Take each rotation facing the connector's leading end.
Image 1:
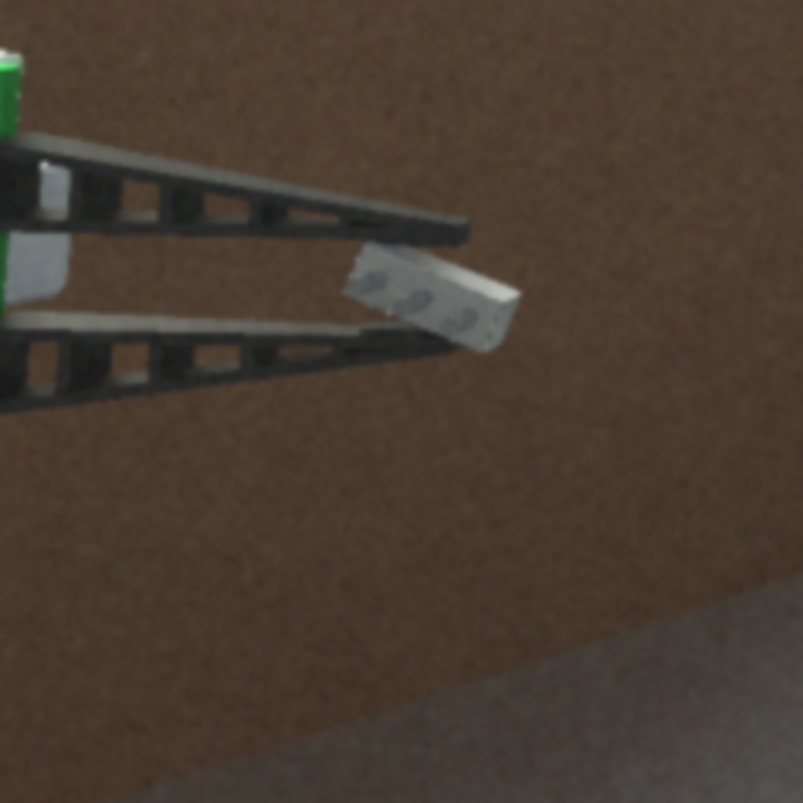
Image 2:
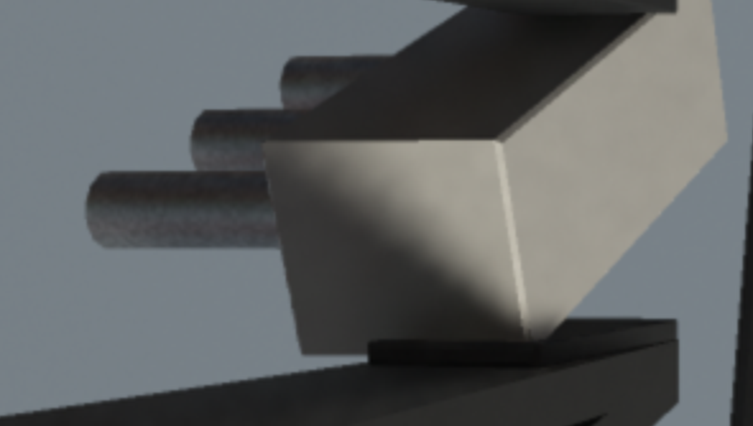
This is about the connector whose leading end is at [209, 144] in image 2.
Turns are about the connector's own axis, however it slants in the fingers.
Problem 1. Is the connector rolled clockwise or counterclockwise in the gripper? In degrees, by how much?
clockwise, 20°
